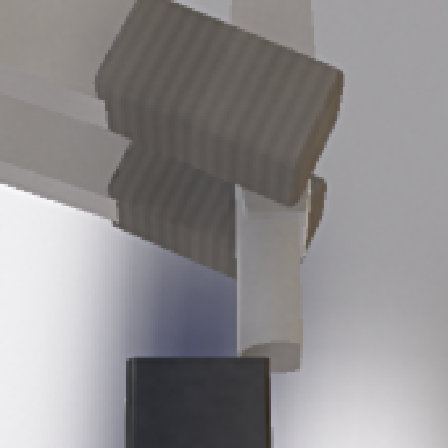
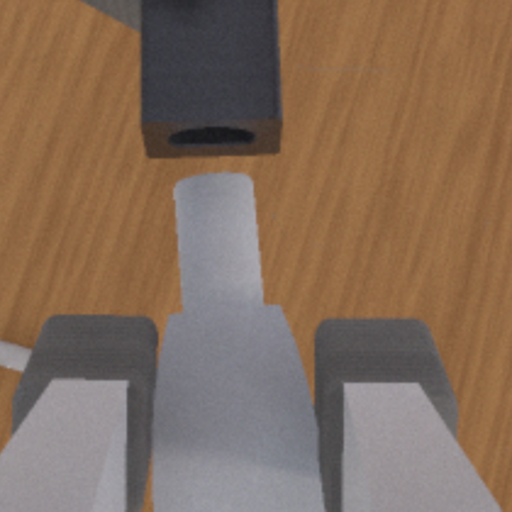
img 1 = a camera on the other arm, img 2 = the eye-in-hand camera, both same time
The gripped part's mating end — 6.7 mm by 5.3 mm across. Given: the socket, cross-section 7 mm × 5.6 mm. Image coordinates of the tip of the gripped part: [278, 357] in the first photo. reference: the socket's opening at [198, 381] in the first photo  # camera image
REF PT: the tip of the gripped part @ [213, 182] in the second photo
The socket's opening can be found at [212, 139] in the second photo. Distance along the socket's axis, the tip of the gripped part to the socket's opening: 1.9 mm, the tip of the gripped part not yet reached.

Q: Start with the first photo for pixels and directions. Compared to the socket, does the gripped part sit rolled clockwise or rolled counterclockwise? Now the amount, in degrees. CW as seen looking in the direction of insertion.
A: clockwise, 1 deg

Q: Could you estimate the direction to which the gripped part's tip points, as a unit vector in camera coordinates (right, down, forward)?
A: [0.01, 0.82, -0.57]

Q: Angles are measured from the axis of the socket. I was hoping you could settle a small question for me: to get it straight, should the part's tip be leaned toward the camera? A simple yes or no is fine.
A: No

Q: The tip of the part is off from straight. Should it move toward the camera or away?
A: away

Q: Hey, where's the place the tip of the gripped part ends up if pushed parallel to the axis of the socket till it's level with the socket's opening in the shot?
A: [279, 380]

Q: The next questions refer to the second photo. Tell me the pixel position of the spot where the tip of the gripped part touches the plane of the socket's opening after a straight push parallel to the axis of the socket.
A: [212, 159]

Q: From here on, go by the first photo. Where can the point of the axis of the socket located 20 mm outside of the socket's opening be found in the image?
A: [197, 158]

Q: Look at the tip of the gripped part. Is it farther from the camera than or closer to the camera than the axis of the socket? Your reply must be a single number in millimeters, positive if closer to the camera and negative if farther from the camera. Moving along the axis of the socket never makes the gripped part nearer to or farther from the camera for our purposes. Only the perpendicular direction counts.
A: -0.1

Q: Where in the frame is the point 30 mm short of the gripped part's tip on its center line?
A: [270, 49]

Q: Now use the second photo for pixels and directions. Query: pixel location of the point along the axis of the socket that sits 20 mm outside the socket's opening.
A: [218, 395]

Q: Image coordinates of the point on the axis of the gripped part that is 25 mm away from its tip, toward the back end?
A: [238, 497]
